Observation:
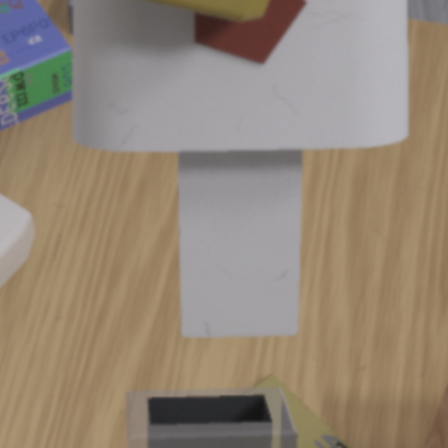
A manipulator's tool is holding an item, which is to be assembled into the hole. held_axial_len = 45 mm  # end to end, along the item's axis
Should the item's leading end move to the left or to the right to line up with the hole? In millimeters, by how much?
3.0 mm left
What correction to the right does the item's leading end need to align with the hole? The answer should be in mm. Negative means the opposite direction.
-3.0
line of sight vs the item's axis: 68.8°
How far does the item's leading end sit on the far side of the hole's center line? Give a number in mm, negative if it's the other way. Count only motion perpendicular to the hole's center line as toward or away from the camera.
0.6
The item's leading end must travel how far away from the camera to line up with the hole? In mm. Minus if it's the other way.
-0.6
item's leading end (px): (238, 326)
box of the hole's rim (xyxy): [147, 394, 272, 425]
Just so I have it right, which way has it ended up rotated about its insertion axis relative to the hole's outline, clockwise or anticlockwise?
Clockwise
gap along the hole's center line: 9.3 mm
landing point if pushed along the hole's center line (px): (236, 407)
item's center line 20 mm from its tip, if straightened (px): (242, 132)
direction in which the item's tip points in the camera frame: [0.01, 0.89, 0.45]
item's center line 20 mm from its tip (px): (238, 132)
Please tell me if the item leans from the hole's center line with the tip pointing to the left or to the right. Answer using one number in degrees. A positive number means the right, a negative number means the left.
1.2
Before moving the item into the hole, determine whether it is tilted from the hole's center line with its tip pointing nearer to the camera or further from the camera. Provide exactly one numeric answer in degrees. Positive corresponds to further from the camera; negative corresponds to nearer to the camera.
0.2
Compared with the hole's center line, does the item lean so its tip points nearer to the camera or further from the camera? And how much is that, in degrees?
0.2° further
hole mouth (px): (208, 409)
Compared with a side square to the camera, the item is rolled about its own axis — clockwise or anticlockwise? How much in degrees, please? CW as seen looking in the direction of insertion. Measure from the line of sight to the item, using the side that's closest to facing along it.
3.1° anticlockwise
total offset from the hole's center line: 3.0 mm
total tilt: 1.2°
